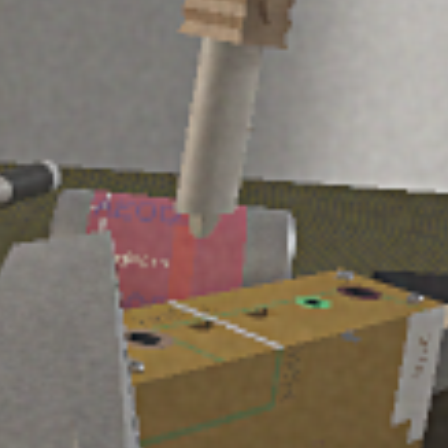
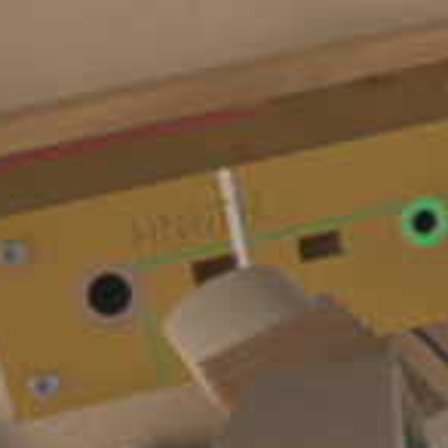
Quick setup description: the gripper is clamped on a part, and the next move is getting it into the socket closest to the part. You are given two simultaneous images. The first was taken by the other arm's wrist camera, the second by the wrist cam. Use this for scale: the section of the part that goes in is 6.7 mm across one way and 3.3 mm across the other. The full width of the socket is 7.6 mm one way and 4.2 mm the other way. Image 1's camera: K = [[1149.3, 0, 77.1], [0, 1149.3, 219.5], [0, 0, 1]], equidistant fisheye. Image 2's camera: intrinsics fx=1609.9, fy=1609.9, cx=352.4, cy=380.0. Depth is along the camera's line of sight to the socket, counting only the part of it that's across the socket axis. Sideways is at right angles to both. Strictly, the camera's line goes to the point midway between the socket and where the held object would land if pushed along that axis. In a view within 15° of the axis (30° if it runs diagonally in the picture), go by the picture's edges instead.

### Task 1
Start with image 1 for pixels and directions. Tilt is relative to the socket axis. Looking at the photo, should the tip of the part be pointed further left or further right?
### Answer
It should be pointed further right.

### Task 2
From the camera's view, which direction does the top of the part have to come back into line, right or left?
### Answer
Left

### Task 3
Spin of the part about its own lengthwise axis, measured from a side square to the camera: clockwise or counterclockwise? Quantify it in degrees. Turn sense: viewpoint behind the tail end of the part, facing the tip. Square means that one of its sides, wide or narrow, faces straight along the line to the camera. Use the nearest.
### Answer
Hard to tell from this view: probably between 53 degrees clockwise and 4 degrees counterclockwise. I'd look again from closer, or from another side.

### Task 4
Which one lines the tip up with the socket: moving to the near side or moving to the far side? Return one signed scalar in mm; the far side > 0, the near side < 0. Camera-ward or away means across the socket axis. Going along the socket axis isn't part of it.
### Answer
0.6

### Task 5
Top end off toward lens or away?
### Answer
away

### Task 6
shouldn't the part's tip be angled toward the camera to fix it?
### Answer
no

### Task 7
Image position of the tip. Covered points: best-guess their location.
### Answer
[200, 235]

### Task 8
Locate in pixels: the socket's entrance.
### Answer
[206, 325]

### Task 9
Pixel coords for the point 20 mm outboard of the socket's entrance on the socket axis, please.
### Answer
[217, 230]

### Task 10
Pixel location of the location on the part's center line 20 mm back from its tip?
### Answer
[217, 136]

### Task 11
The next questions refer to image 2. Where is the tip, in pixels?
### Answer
[216, 293]

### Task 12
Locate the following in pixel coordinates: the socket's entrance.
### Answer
[216, 270]

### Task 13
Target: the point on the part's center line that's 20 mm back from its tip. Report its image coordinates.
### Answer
[250, 331]

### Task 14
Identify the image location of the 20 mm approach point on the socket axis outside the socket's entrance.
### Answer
[237, 303]

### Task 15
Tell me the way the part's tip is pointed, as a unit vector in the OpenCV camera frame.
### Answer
[-0.30, -0.31, 0.90]

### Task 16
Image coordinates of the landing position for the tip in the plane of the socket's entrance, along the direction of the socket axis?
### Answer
[198, 262]

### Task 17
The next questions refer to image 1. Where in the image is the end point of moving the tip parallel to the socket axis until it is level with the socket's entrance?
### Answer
[191, 325]

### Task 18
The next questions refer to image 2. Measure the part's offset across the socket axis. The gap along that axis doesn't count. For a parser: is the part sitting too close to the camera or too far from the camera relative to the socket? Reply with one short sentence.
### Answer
It is too close to the camera.

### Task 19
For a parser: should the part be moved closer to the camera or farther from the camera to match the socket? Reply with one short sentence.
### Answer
It should be moved farther from the camera.
